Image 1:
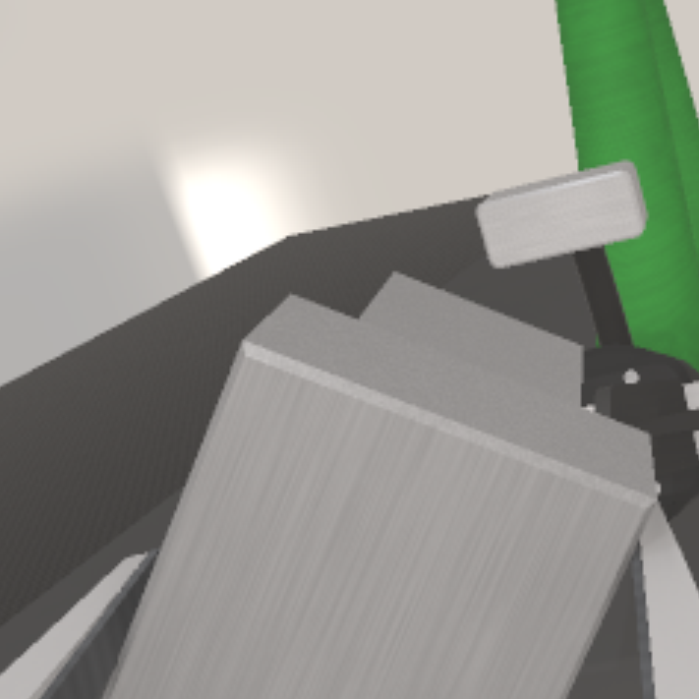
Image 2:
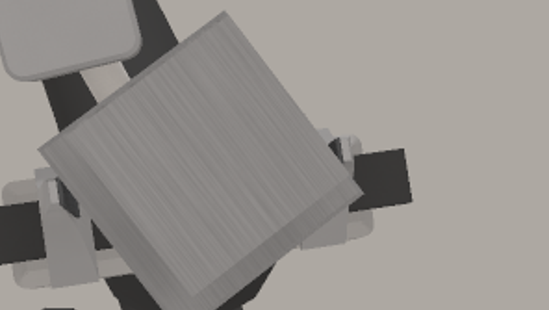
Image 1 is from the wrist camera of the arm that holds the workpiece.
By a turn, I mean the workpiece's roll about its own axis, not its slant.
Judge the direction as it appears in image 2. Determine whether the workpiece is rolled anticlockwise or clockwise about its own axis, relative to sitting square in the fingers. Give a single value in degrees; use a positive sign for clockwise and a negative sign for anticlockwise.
-29
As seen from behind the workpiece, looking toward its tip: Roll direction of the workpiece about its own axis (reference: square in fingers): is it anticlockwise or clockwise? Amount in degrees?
clockwise, 29 degrees
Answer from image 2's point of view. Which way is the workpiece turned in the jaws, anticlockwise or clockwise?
anticlockwise
